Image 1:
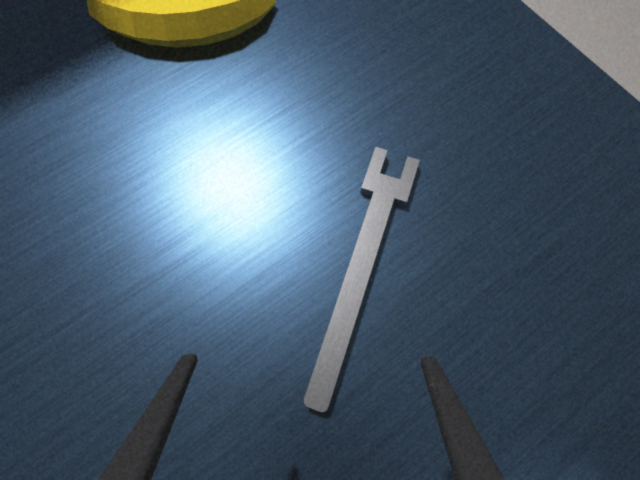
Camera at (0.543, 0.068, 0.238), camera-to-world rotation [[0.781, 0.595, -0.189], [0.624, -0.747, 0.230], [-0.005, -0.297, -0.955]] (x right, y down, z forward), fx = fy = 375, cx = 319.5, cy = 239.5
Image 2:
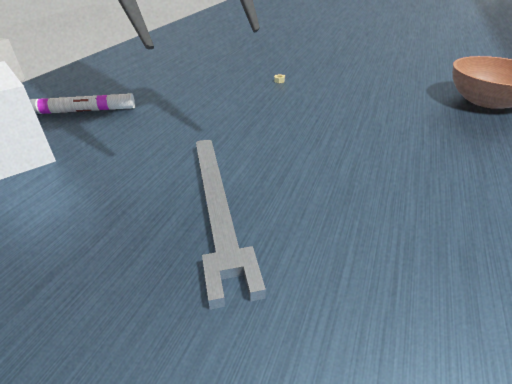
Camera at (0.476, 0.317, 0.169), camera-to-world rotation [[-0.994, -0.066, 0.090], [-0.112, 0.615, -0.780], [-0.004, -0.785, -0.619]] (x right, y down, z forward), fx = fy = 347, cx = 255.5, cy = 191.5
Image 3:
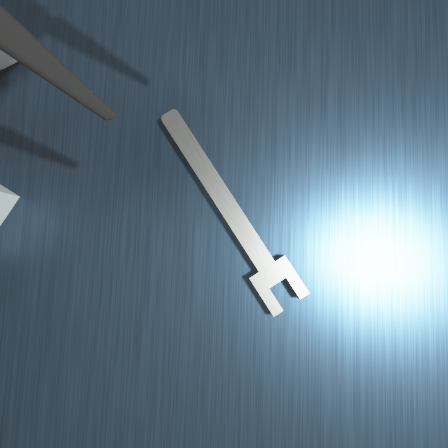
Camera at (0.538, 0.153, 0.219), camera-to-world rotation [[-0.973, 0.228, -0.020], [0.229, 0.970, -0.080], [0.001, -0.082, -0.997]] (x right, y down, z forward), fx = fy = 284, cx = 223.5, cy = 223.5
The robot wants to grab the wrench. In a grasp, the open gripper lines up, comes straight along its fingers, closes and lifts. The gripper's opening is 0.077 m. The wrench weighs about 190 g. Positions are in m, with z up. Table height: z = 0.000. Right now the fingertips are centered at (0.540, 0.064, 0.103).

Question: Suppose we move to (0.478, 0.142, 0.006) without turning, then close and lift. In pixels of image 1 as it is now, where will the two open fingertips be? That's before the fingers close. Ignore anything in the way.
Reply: (258, 202) and (373, 203)

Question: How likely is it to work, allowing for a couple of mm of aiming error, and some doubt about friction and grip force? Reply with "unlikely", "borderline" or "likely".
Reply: unlikely
